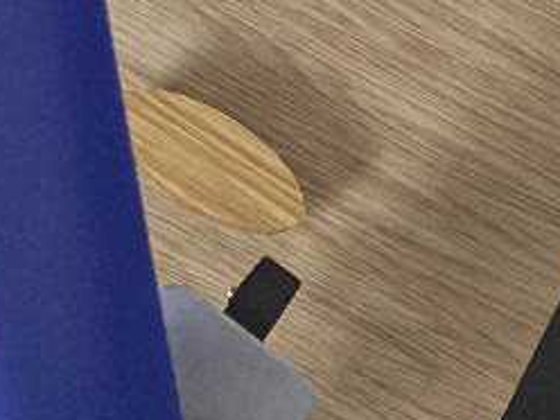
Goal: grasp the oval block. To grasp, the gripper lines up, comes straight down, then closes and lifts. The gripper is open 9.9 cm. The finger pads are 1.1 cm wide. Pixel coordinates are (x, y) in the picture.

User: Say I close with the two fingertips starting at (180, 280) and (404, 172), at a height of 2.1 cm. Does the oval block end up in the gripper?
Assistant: No.
